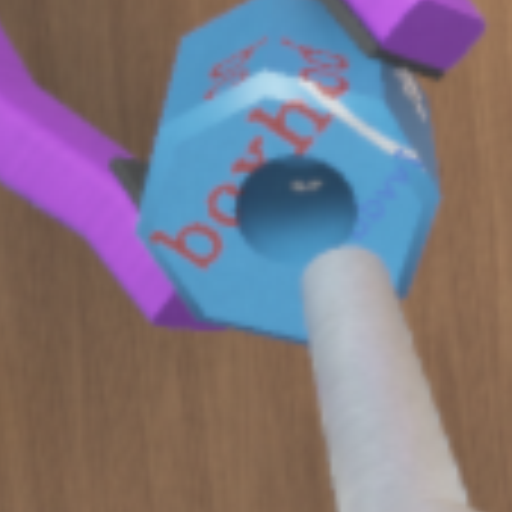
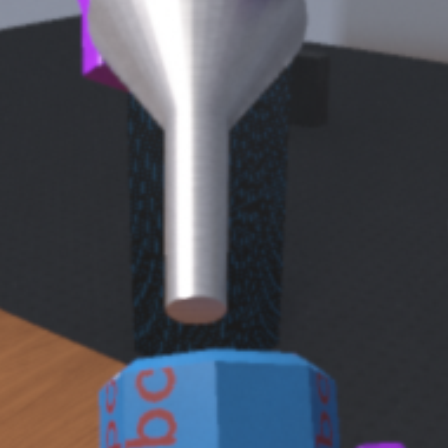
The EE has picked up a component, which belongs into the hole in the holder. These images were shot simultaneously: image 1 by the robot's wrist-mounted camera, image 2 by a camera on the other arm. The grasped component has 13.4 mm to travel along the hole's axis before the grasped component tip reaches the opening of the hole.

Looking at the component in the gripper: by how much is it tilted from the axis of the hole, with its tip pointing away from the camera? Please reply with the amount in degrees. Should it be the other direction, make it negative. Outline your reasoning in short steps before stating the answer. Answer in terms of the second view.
Tip at (196, 310)
50 mm back along its center line: (196, 101)
If it were straight, that would be at (189, 72)
The difference has a component of 24.9 px away from the camera
At about 2.49 px/mm, that's 24.9 / 2.49 = 10.0 mm
Its back end leans asin(10.0 / 50) = 12° that way, so its tip points toward the camera
=> -12

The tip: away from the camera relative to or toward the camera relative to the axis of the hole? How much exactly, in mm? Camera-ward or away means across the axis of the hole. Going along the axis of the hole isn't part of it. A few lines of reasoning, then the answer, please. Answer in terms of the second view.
The second view: tip at (196, 310), hole at (204, 374)
The first view: tip at (344, 283), hole at (295, 211)
Let g be the gap along the axis, d the offset away from the second view's camera, and s the offset to the right in the second view
s ≈ -1.1 mm
In the second view it looks 11.6 mm out along the axis: 0.98 g - 0.21 d = 11.6
In the first view it looks 6.3 mm across the axis (right is positive): 0.84 d - 0.54 s = 6.3
Solving: g = 13.3 mm, d = 6.8 mm
=> Away, 6.8 mm

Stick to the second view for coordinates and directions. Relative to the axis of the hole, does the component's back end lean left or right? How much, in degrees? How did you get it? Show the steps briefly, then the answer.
Tip at (196, 310)
50 mm back along its center line: (196, 101)
If it were straight, that would be at (189, 72)
The difference has a component of 6.6 px right
At about 4.8 px/mm, that's 6.6 / 4.8 = 1.4 mm
Its back end leans asin(1.4 / 50) = 2° that way, so its tip points left
=> Right, 2 degrees
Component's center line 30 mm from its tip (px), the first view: (388, 452)
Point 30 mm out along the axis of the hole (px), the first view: (290, 332)
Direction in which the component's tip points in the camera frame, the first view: [-0.21, -0.58, 0.79]
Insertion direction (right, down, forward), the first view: [-0.08, -0.47, 0.88]
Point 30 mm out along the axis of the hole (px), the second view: (199, 210)
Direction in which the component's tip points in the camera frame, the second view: [0.02, 0.84, -0.54]
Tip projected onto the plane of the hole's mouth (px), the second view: (198, 382)
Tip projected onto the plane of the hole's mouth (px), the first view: (344, 232)

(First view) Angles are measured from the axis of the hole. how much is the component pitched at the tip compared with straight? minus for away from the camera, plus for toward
+8°

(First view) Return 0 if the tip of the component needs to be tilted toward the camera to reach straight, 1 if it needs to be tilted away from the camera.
1
